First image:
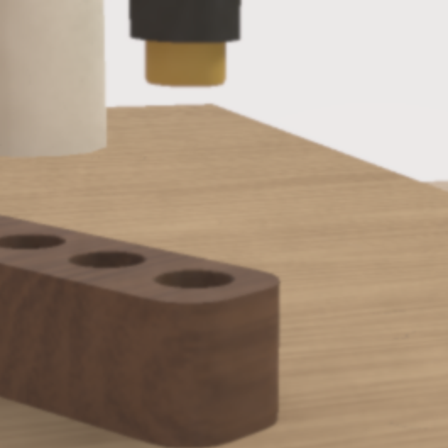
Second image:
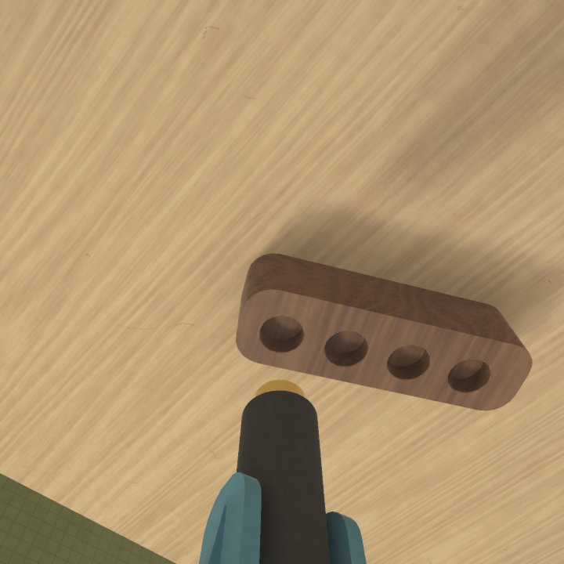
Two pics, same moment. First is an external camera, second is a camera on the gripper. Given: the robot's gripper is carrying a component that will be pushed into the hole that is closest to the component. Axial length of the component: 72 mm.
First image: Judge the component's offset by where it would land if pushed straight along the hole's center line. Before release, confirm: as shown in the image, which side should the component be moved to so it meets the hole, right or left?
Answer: Right
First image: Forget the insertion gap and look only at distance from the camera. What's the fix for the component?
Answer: Move it away from the camera.
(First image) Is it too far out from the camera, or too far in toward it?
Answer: Too far in toward the camera, 4.4 mm.
